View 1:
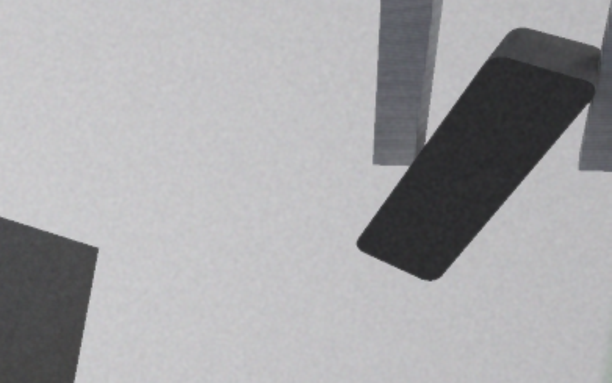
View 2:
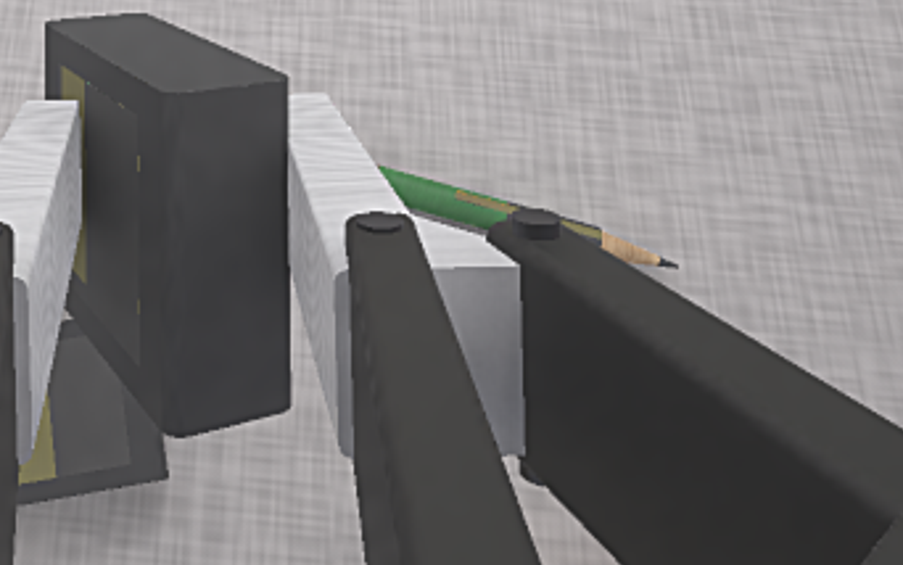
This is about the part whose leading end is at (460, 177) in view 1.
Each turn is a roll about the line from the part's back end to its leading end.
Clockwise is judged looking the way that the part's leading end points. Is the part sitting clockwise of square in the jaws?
No

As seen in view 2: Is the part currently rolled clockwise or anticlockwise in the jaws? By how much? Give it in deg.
Anticlockwise, 24 degrees

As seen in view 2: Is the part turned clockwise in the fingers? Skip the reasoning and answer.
No
